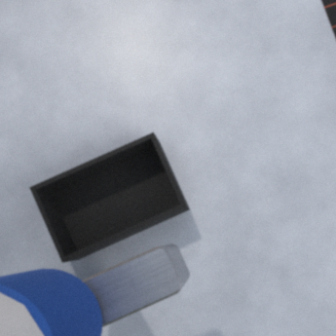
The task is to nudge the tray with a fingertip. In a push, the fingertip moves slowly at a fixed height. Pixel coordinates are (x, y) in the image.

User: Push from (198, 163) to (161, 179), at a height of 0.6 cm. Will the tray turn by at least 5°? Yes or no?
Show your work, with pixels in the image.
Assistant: In the image, it goes mostly left.
The center of mass is at (115, 199).
The push's line passes through the center of mass.
Pushing left, through the center of mass, slides it with almost no turn.
Answer: No
